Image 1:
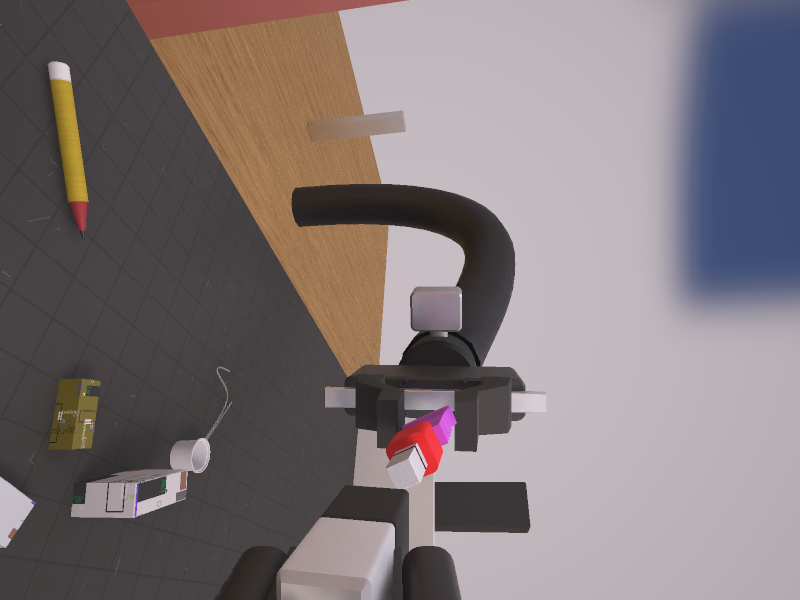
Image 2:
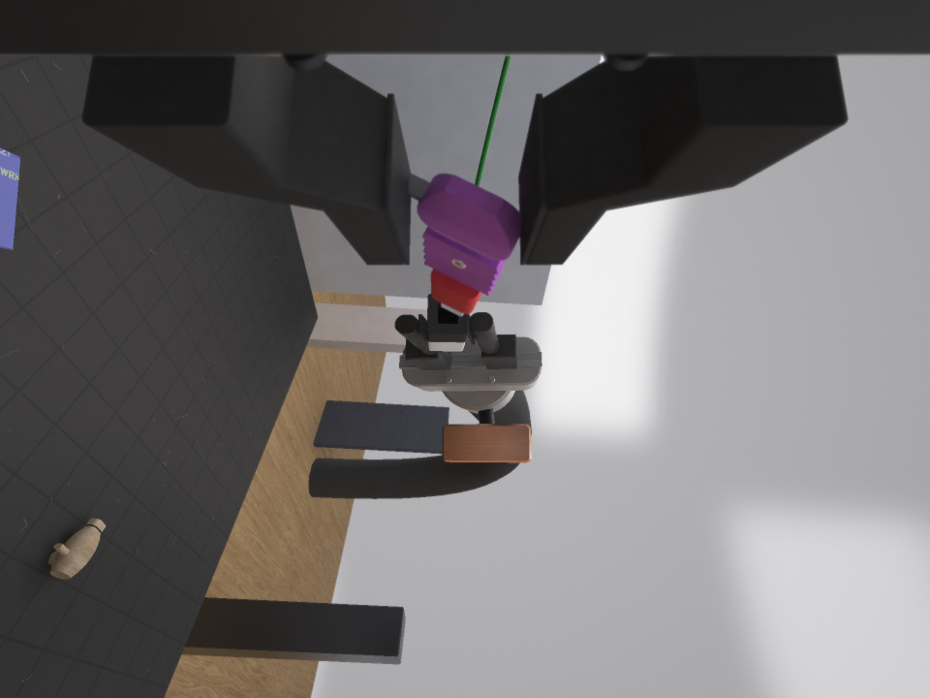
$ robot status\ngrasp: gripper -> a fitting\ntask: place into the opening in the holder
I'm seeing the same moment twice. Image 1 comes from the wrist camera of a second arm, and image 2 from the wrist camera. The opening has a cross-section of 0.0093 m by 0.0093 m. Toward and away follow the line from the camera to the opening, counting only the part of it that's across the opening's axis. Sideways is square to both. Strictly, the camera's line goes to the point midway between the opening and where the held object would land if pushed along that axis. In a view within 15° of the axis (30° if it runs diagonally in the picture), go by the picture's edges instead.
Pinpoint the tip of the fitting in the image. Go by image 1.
[402, 475]

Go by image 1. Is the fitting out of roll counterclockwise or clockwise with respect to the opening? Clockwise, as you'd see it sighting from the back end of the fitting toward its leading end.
clockwise

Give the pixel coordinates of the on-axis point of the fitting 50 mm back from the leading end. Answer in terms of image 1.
[424, 434]

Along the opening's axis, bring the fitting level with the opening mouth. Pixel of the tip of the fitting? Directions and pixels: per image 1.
[385, 510]

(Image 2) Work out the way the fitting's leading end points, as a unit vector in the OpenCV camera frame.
[-0.07, 0.19, 0.98]

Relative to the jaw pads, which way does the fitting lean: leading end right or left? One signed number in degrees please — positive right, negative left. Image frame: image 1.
-4

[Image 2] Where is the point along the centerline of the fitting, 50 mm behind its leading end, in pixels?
[465, 248]

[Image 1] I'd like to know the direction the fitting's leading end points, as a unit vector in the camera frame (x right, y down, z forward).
[-0.19, -0.01, -0.98]

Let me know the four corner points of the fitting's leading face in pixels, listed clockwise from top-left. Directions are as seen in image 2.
[451, 288], [470, 298], [461, 316], [442, 307]

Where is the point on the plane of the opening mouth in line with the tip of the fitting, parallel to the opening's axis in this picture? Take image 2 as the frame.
[453, 320]

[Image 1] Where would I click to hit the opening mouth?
[375, 520]

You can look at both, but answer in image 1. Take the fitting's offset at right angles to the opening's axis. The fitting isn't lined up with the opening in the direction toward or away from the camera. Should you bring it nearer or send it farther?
Farther

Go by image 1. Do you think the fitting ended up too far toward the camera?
Yes

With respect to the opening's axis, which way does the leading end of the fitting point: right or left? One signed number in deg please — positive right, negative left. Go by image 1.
-1

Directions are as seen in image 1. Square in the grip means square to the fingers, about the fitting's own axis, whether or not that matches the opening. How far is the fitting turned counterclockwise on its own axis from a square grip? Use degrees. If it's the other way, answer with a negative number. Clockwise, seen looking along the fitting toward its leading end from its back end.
-26

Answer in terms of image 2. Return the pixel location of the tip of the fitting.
[456, 302]

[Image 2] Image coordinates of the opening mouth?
[448, 313]

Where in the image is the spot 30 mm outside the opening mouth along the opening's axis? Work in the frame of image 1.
[396, 480]

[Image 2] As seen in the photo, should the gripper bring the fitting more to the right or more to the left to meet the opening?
It should bring it more to the left.

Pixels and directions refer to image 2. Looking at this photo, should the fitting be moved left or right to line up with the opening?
It should be moved left.
